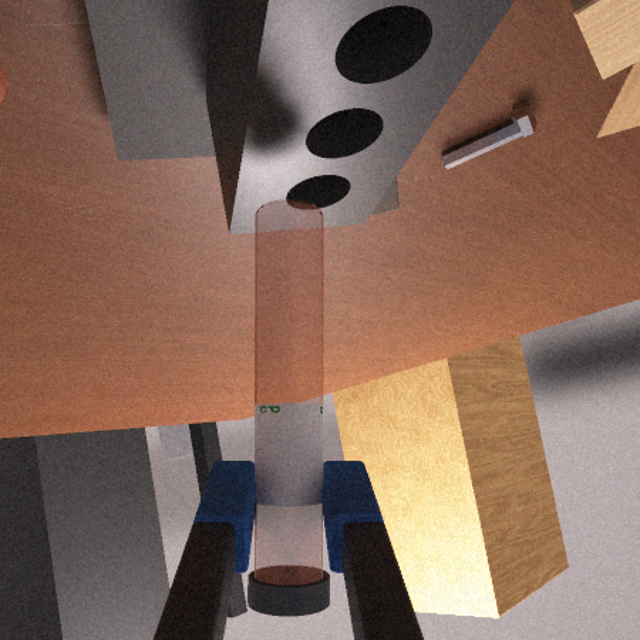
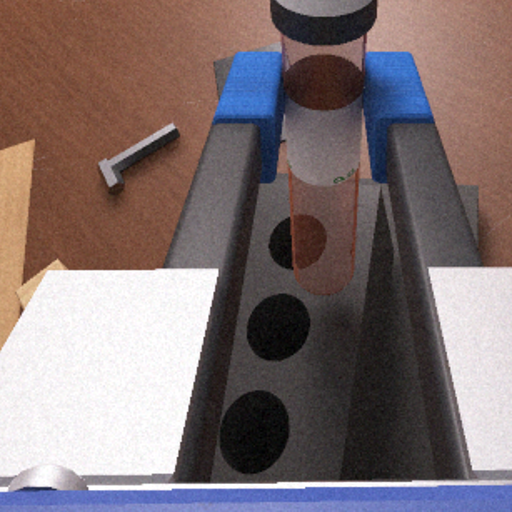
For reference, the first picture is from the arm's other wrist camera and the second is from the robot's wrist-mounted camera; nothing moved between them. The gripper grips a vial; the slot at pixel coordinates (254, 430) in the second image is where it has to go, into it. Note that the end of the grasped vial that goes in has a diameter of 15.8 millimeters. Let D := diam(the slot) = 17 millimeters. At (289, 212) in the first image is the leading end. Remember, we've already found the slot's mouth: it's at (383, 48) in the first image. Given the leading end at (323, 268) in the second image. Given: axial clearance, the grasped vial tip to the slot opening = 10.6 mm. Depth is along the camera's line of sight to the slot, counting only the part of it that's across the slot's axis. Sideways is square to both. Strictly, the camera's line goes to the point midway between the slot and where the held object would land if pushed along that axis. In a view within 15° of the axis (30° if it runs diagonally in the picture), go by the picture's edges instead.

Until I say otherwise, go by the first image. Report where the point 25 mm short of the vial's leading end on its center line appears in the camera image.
(289, 320)
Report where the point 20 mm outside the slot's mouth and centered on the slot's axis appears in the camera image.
(404, 156)
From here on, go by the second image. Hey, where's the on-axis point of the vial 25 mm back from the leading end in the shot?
(323, 210)
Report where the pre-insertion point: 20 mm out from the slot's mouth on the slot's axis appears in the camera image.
(231, 403)
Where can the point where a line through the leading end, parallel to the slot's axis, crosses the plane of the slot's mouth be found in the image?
(330, 286)
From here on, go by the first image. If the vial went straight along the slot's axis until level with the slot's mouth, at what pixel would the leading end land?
(281, 169)
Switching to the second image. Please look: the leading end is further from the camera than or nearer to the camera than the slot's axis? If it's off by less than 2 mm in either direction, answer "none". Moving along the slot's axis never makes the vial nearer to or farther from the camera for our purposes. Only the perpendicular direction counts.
Further
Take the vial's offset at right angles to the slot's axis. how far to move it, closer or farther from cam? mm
closer, 18.4 mm
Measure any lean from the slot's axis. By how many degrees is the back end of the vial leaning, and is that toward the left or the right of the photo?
11°, toward the right.
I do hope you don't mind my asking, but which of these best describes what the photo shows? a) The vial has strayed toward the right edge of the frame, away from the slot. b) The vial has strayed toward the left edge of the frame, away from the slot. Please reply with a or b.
a
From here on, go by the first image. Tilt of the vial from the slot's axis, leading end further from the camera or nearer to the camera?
Nearer
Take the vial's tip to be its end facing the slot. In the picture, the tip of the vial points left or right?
right
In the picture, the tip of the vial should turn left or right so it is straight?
left
